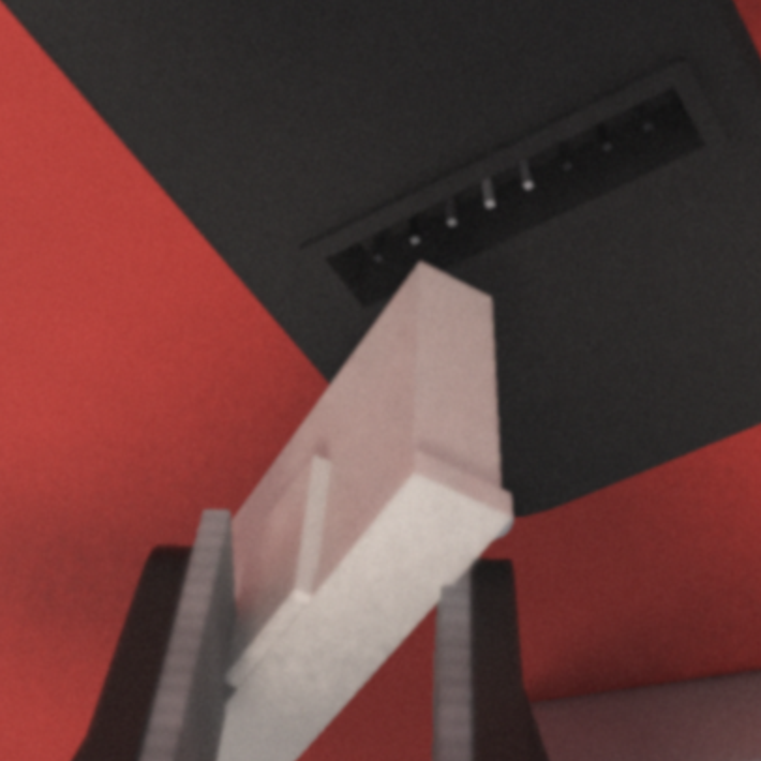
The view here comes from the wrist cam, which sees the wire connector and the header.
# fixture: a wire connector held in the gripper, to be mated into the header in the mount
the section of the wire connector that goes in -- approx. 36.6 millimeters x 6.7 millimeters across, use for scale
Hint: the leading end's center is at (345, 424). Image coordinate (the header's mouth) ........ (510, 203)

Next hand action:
Tilt the wire connector's tail end 3 degrees to the right and 3 degrees further from the camera, pivoting on its leading end. Twist it 29 degrees clockwise, as seen from its tail end. Shift the wire connector 16.0 mm to the right and 10.2 mm nearer to the camera. Then push it straight in.
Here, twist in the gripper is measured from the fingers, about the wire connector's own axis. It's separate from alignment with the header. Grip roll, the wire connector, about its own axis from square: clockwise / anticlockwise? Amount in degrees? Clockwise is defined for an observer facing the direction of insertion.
29 degrees clockwise
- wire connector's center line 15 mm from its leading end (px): (330, 561)
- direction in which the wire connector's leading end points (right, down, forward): [0.02, -0.48, 0.87]
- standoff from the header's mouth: 17.5 mm
